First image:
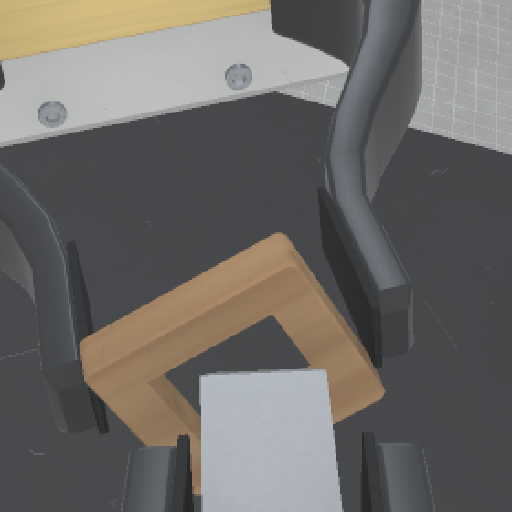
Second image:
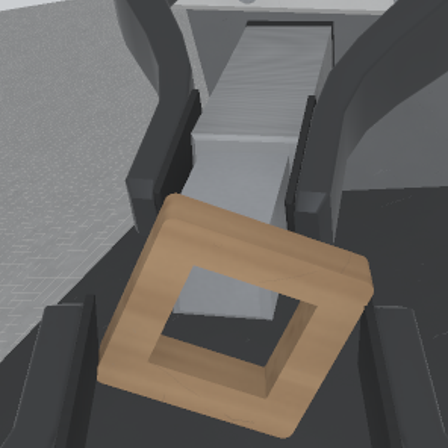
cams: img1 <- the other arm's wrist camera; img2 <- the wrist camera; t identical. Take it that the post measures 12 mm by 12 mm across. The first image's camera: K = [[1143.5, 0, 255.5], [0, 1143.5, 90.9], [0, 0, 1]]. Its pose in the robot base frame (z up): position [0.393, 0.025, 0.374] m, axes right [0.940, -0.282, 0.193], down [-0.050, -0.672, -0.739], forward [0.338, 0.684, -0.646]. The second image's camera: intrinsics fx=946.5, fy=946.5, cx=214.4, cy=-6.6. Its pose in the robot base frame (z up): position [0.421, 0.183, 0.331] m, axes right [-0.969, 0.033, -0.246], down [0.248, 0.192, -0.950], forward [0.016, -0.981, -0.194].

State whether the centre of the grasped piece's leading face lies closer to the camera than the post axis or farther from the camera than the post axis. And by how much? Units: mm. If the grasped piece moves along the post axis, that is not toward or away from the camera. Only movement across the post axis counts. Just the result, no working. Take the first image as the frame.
farther, 1.4 mm
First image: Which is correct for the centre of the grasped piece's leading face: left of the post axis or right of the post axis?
left
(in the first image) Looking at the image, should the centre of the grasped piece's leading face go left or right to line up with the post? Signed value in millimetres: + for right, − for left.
2.1
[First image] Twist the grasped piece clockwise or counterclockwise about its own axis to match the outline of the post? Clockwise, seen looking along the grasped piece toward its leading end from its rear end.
counterclockwise
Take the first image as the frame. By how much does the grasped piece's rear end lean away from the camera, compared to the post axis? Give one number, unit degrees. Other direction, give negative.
6
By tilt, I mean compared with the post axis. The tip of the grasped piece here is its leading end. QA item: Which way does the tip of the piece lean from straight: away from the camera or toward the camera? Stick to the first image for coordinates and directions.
The tip leans 6° toward the camera.
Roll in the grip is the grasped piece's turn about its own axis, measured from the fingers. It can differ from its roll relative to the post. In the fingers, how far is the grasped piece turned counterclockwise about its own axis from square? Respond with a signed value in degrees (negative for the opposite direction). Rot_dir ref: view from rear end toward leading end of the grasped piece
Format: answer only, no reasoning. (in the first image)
-22
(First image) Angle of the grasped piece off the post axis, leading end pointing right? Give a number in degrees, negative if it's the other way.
10
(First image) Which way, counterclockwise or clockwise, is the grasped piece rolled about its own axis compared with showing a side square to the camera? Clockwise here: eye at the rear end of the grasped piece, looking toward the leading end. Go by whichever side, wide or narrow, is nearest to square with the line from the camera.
clockwise
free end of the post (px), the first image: [263, 400]
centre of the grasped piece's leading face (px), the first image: [242, 388]
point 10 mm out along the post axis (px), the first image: [258, 322]
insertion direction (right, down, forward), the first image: [0.05, 0.63, -0.78]
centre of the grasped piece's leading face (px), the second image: [231, 304]
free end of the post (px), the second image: [217, 278]
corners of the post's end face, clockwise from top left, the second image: [174, 239], [256, 243], [260, 316], [180, 311]
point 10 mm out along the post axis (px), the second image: [199, 332]
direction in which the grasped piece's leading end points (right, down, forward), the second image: [0.01, -0.39, 0.92]
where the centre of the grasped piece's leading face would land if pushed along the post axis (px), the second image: [235, 290]
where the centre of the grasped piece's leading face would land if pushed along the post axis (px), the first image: [243, 410]
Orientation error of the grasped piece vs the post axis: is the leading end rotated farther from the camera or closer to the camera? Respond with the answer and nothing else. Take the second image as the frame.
closer
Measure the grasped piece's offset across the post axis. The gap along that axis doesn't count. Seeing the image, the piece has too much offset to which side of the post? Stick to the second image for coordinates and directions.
The right
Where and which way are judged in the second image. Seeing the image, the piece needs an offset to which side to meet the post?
The left
